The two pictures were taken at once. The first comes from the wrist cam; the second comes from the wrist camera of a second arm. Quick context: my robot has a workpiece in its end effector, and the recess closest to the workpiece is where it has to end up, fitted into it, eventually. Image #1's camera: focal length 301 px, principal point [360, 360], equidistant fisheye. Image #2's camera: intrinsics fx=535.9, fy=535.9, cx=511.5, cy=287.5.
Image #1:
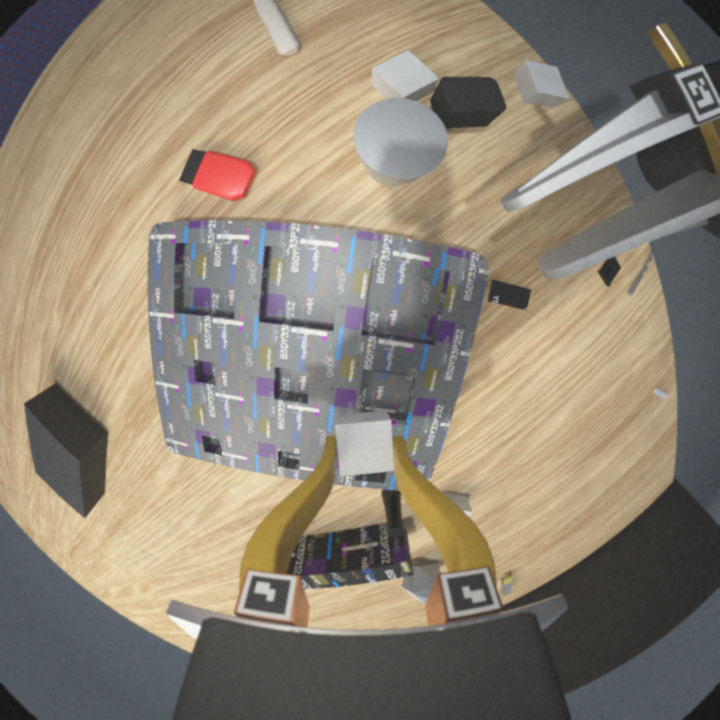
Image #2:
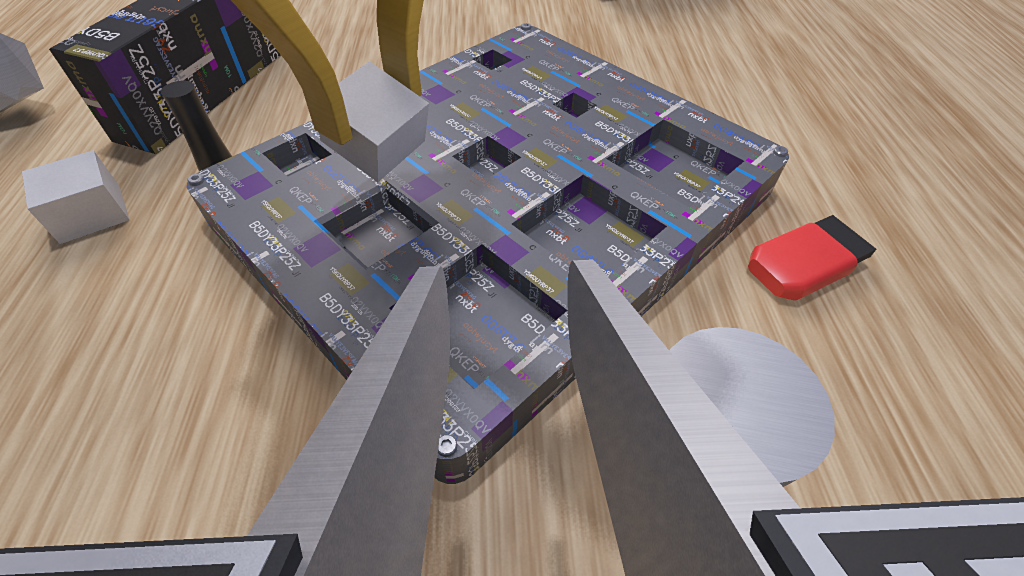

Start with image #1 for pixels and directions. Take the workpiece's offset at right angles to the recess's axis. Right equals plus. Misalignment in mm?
-17.2 mm
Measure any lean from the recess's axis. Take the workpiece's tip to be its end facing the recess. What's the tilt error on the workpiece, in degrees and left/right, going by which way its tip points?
4° left
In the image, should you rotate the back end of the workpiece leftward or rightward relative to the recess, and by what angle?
Leftward, 4°
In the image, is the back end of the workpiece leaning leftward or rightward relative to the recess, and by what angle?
Rightward, 4°
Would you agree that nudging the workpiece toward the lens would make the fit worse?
No
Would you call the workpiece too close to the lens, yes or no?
No
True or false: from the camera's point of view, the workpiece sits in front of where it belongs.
False
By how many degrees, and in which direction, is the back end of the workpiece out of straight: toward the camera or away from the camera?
16°, toward the camera
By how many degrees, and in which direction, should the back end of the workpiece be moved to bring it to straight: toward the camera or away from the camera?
16°, away from the camera
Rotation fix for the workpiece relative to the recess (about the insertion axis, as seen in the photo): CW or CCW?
CW
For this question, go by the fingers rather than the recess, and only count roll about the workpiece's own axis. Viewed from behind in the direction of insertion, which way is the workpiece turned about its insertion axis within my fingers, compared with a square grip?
Anticlockwise
